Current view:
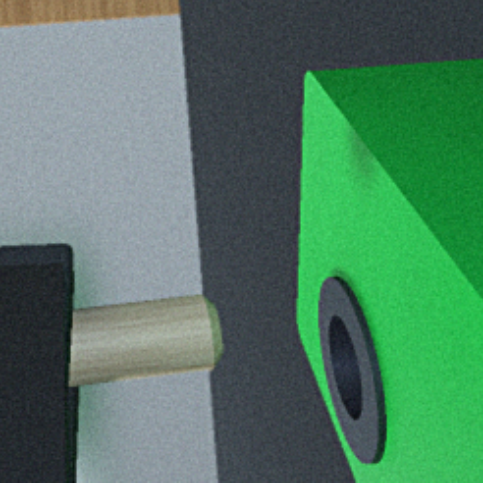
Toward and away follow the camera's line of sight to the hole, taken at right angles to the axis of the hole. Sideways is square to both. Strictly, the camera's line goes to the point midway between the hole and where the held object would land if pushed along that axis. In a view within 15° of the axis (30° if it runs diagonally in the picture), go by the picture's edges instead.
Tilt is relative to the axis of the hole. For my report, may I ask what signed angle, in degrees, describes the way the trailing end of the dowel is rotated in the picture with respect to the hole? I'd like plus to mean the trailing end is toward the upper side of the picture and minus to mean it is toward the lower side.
-2°
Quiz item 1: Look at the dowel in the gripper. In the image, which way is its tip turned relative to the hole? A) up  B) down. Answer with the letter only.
A
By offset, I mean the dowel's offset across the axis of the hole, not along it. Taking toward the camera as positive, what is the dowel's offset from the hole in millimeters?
-1.6 mm
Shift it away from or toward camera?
Toward
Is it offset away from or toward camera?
Away
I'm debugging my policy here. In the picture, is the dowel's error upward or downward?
Upward
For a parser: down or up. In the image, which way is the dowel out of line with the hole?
up
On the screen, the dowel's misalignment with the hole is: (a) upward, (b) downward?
(a) upward
